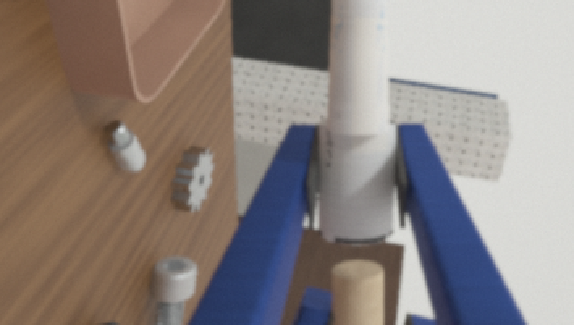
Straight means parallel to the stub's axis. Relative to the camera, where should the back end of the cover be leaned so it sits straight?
Away from the camera
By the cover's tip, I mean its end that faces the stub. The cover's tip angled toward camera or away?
away
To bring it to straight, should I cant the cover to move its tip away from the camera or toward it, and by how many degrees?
Tip toward the camera, 3°
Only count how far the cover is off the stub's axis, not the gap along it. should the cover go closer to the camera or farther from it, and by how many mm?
closer to the camera, 2 mm
